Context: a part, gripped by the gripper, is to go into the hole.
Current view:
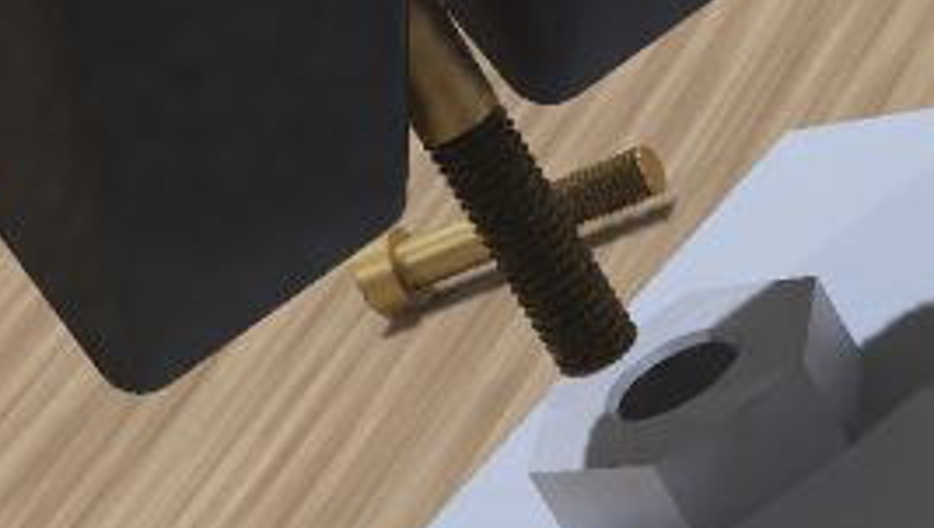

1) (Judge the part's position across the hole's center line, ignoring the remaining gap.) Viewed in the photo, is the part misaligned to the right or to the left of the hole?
Left

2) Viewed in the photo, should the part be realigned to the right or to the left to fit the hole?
Right
